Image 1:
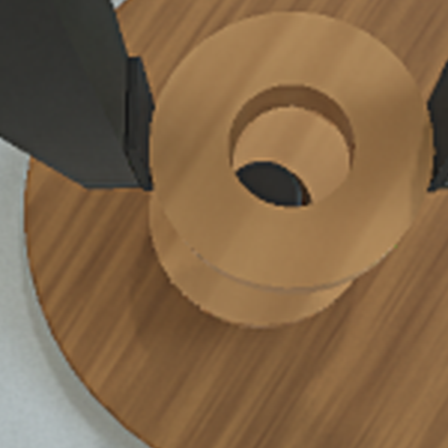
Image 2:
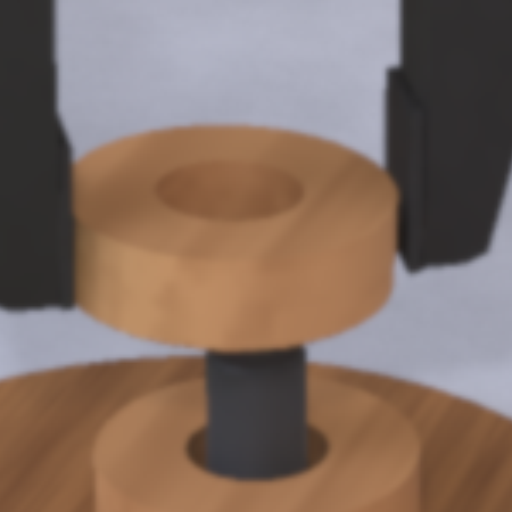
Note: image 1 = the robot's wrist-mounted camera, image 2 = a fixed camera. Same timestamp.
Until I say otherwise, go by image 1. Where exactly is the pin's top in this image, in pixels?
(263, 196)
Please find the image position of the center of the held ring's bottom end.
(291, 162)
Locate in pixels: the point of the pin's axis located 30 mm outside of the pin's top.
(265, 151)
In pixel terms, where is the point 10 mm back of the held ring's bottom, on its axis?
(291, 146)
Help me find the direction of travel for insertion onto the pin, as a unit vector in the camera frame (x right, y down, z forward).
[0.00, 0.05, 1.00]
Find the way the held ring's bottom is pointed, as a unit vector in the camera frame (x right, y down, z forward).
[0.04, 0.05, 1.00]
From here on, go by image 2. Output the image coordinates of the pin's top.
(256, 348)
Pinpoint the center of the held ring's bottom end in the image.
(227, 278)
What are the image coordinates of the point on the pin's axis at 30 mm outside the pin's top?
(253, 107)
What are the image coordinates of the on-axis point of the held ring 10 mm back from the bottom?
(229, 197)
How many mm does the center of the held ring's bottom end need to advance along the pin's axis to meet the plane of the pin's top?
11 mm
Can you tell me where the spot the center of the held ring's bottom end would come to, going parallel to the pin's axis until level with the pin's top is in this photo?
(228, 363)
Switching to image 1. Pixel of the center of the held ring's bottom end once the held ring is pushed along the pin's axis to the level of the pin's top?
(288, 178)
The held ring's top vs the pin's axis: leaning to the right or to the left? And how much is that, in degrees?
2 degrees left
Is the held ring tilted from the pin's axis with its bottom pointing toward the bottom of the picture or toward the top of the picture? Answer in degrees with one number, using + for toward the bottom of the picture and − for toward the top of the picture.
0
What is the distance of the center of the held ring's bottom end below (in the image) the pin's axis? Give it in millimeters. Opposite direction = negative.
-3
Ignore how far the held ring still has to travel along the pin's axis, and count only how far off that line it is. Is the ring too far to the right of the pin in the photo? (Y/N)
Y
